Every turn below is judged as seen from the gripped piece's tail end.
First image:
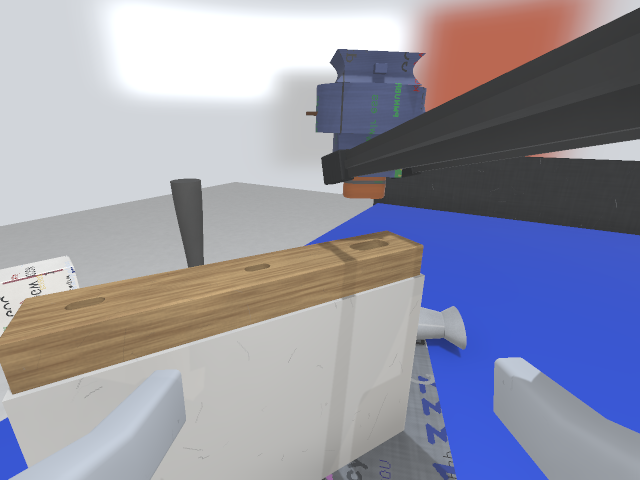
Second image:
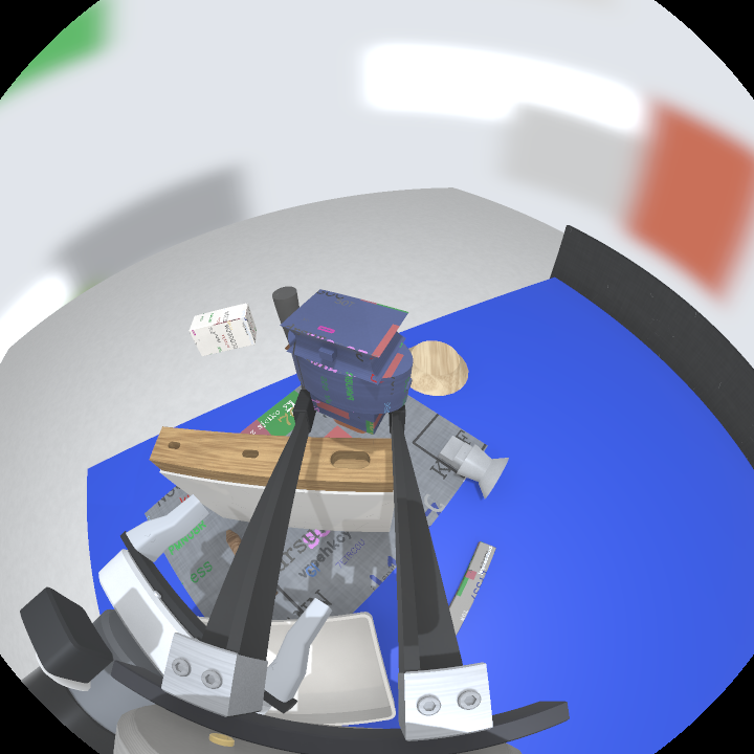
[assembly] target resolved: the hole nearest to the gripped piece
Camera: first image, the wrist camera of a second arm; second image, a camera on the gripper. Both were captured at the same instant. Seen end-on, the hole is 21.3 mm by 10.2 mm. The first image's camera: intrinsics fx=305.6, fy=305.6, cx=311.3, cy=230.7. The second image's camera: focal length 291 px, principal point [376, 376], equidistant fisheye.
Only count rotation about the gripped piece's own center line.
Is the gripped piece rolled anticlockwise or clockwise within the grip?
clockwise
